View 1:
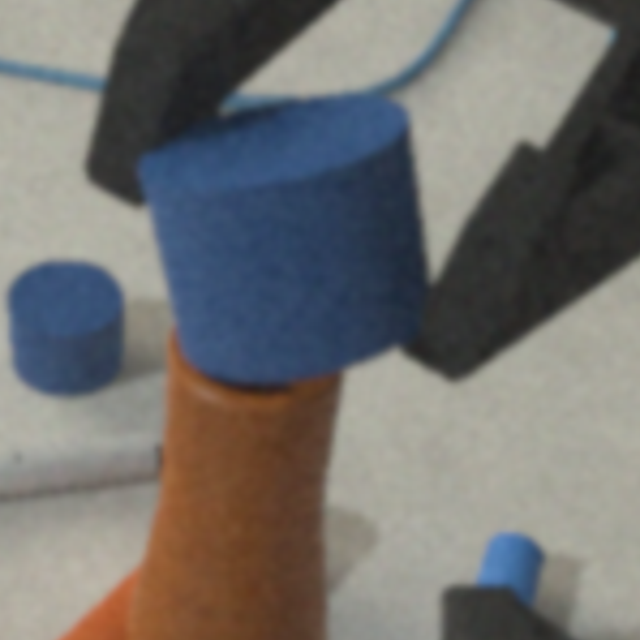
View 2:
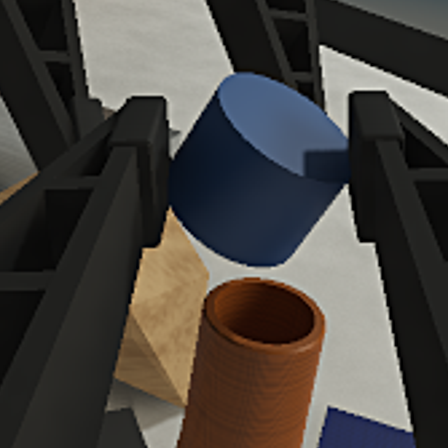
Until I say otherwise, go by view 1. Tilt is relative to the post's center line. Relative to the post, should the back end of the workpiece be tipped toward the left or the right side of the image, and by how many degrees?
Toward the right side, 16 degrees
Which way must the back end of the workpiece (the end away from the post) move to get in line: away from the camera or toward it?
Toward it
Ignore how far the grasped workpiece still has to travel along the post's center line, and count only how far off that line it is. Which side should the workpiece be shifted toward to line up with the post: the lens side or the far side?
the far side
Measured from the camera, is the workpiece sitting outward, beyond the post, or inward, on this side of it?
Inward
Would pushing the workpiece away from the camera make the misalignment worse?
No
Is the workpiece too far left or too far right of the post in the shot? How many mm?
Right, 4.7 mm
